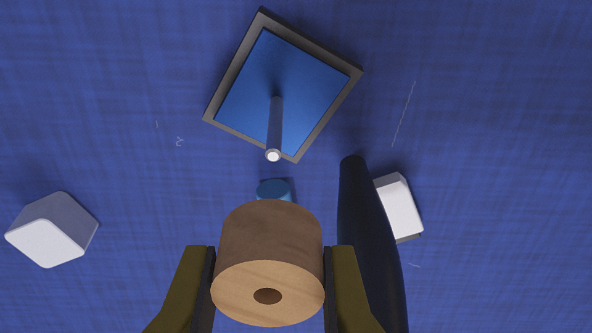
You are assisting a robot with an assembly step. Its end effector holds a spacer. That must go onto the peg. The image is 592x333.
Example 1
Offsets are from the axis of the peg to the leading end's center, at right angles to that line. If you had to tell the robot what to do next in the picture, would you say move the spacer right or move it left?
I'd say move it left.

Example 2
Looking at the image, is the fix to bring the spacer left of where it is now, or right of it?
The fix is to bring it left.
